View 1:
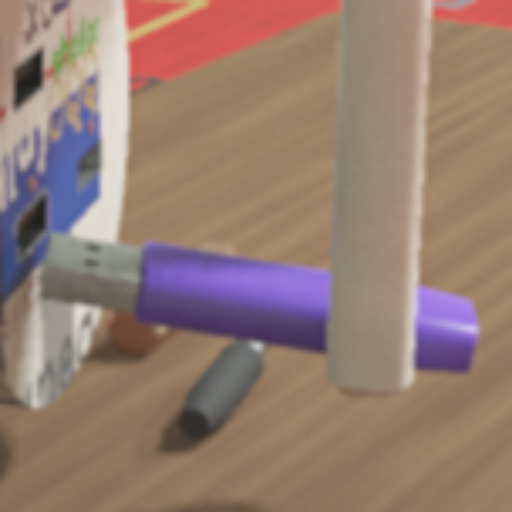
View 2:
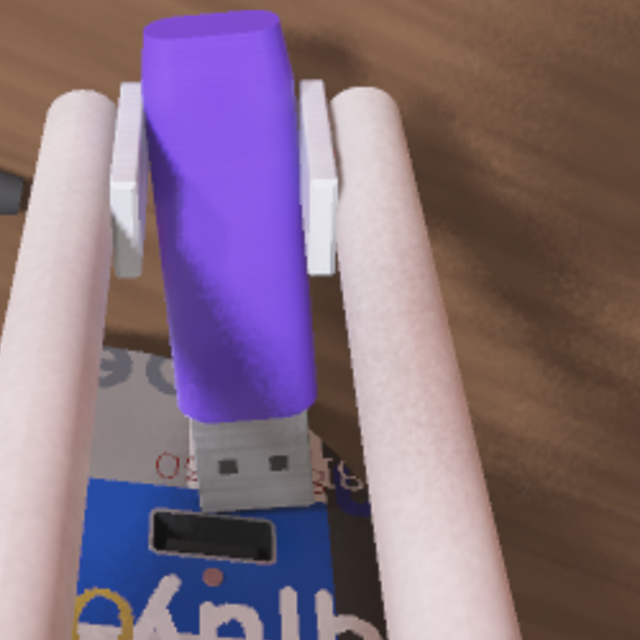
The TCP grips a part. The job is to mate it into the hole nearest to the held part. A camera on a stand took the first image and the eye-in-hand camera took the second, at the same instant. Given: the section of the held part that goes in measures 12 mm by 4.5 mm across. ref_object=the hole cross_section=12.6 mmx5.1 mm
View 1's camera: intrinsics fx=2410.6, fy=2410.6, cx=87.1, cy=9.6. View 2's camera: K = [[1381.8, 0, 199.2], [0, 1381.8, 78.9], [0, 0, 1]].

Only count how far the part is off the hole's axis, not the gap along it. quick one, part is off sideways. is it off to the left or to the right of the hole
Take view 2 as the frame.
to the right

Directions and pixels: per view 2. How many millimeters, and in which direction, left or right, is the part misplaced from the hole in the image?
3.7 mm, right

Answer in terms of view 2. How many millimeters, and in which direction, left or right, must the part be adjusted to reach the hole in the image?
3.7 mm, left

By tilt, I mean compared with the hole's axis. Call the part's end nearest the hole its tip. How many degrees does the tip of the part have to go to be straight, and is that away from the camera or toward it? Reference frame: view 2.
8°, away from the camera

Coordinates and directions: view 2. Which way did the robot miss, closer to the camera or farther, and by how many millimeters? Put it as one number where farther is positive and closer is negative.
+4.2 mm

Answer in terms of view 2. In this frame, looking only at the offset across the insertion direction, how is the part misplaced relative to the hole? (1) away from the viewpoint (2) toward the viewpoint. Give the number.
1

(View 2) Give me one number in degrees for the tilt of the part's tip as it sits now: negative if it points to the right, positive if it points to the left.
-15°
